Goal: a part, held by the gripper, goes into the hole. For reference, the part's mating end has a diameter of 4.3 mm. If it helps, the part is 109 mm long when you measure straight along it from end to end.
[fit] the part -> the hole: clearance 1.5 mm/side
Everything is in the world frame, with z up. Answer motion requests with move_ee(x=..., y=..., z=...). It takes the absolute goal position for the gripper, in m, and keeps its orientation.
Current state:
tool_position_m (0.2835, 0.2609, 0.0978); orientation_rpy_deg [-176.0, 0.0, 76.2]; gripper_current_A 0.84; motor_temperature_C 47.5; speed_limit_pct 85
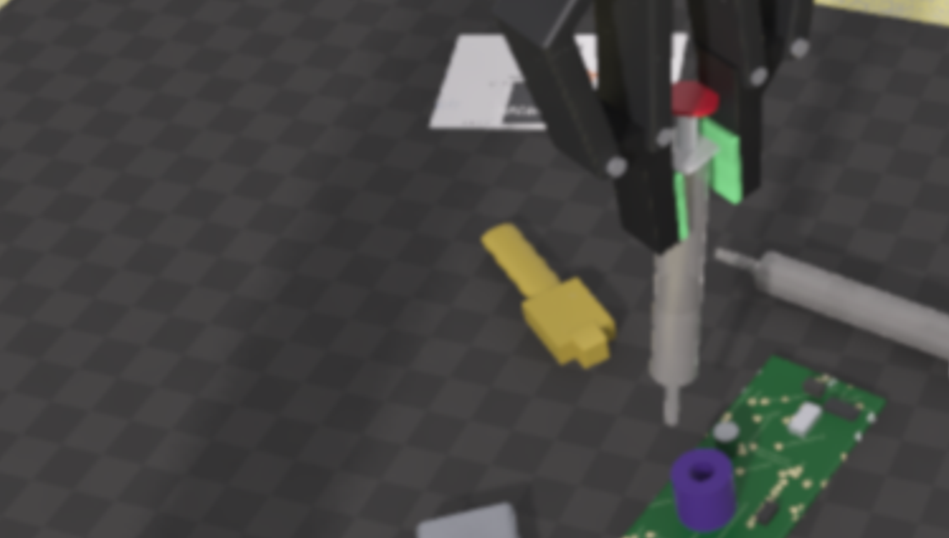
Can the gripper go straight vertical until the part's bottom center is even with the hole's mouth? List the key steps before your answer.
Now at (0.2835, 0.2609, 0.0978)
Move by (0.0000, 0.0000, -0.0057)
x: 0.2835 + 0.0000 = 0.2835
y: 0.2609 + 0.0000 = 0.2609
z: 0.0978 - 0.0057 = 0.0921
So: move_ee(x=0.2835, y=0.2609, z=0.0921)
